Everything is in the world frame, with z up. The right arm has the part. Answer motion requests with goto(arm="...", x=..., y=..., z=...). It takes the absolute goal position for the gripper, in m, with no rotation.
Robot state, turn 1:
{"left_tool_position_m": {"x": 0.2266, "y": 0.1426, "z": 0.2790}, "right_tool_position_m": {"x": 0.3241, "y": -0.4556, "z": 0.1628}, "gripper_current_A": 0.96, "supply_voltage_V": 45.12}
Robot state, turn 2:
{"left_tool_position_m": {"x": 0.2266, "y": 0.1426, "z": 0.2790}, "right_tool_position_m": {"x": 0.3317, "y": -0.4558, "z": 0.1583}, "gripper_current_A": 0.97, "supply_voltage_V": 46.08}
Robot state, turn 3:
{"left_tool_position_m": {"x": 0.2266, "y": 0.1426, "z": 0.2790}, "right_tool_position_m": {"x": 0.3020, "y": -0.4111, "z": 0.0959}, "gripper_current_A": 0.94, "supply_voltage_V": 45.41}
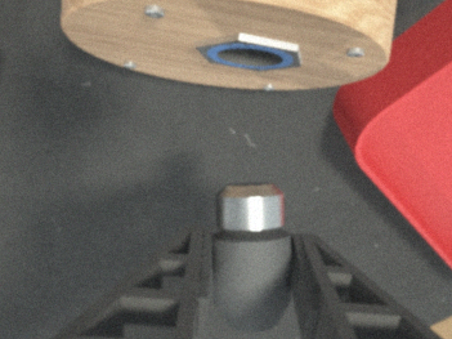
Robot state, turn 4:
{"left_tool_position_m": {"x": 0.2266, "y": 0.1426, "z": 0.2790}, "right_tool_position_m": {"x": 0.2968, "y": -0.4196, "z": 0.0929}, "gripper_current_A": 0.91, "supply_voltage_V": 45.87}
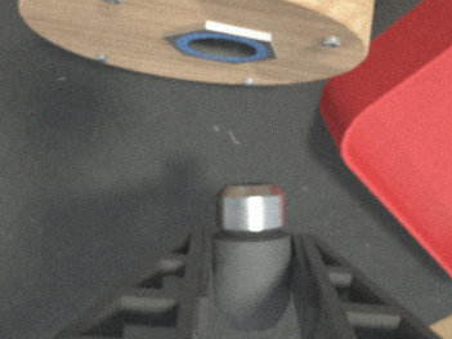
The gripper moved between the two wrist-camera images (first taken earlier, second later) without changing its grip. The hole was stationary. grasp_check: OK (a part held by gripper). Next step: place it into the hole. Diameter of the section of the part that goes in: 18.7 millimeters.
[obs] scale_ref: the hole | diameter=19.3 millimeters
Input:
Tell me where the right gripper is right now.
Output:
{"x": 0.2968, "y": -0.4196, "z": 0.0929}
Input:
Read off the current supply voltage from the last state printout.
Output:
45.87 V
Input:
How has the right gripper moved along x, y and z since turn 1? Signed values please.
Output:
{"x": -0.0273, "y": 0.0360, "z": -0.0699}
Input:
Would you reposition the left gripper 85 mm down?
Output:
goto(arm="left", x=0.2266, y=0.1426, z=0.1940)
